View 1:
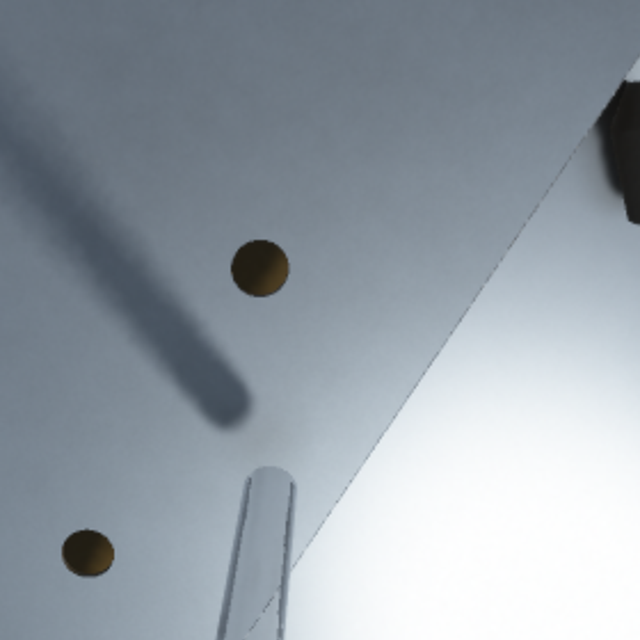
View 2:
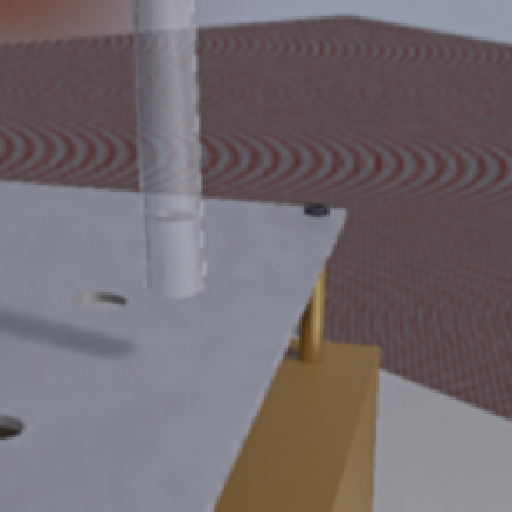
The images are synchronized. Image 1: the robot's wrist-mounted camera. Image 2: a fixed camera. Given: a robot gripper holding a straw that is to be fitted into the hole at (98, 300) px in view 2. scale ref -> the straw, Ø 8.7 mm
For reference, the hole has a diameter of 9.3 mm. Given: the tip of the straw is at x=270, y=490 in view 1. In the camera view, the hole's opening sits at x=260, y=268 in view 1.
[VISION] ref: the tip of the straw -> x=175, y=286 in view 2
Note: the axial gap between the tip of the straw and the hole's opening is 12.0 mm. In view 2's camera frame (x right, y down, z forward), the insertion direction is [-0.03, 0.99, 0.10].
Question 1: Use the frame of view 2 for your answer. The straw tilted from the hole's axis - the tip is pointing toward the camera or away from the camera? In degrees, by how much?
Away, 5°

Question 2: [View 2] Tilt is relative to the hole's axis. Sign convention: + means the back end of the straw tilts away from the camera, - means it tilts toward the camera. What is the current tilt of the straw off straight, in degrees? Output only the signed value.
-5

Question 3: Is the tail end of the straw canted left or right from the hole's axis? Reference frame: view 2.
Left

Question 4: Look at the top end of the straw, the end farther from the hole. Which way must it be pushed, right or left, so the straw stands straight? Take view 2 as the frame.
Right

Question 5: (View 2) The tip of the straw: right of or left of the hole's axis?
Right

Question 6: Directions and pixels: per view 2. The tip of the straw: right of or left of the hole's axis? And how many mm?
Right, 12 mm

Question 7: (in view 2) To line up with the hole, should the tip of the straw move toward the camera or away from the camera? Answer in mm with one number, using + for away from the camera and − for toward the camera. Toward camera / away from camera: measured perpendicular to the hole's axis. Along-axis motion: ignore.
31
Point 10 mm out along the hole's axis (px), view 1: x=262, y=282
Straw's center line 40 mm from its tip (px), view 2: x=163, y=19
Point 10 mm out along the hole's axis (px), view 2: x=100, y=241
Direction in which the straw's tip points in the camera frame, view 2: [0.04, 0.98, 0.19]
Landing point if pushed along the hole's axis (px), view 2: x=172, y=367
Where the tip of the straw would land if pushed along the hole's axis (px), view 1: x=267, y=463
